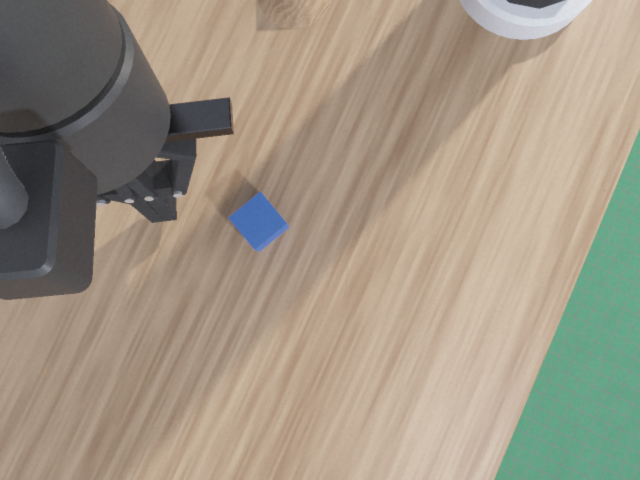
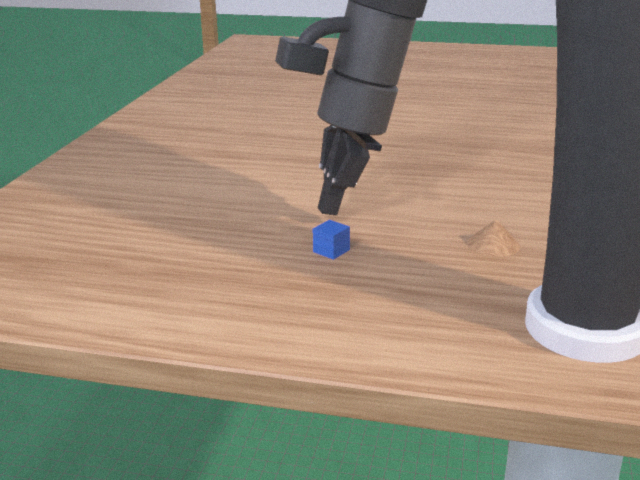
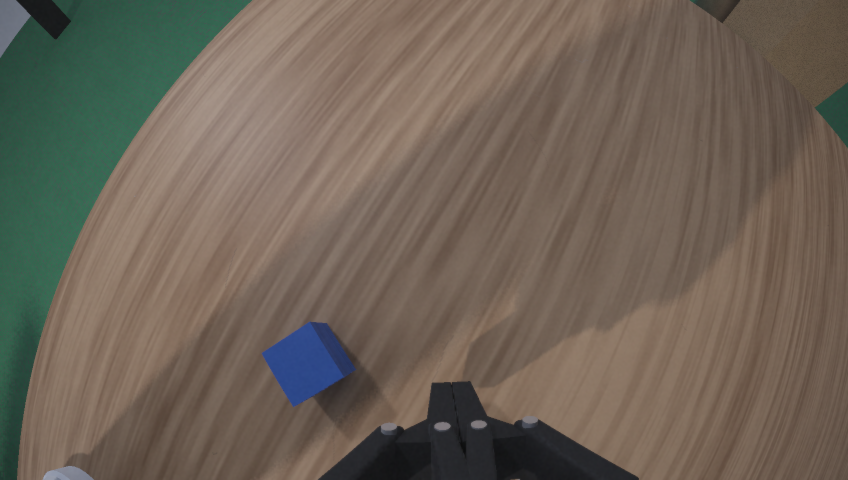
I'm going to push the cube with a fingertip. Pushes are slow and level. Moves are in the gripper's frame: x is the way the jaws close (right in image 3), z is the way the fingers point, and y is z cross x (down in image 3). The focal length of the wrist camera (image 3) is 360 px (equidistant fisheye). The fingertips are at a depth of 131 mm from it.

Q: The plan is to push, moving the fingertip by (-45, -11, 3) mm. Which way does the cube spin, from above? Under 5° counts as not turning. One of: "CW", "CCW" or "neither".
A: neither

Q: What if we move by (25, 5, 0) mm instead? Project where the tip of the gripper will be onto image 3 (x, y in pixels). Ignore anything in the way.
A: (513, 406)

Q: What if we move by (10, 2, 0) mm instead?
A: (476, 403)
